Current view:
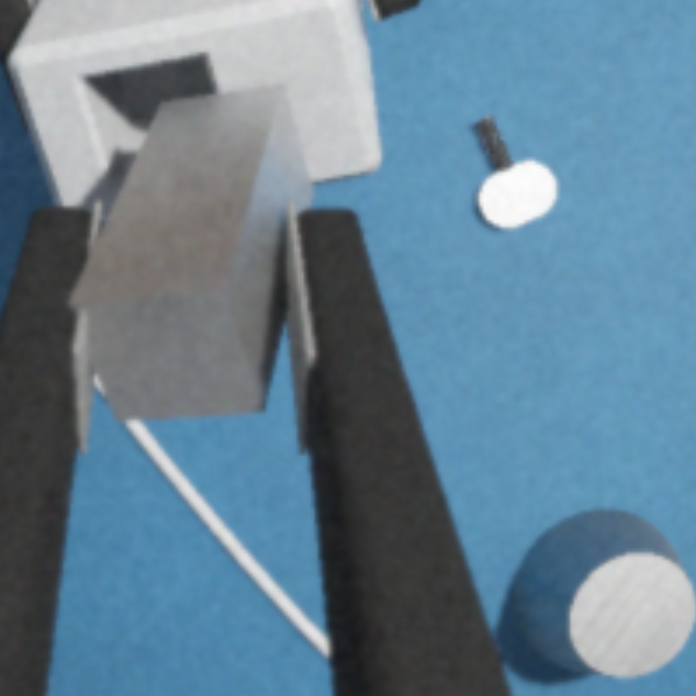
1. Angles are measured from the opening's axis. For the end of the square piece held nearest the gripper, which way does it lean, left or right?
left
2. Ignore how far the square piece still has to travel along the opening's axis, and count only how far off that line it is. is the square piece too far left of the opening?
no
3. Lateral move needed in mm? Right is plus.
-10.1 mm
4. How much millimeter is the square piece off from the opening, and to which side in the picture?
10.1 mm to the right
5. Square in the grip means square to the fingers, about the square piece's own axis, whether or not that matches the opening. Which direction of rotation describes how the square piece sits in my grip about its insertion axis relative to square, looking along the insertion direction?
Counterclockwise
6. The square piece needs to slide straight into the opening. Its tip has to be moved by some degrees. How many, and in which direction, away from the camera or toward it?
3 degrees, away from the camera.
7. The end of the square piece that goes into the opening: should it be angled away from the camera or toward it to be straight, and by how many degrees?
Away from the camera, 3°
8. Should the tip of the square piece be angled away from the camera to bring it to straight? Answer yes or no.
yes
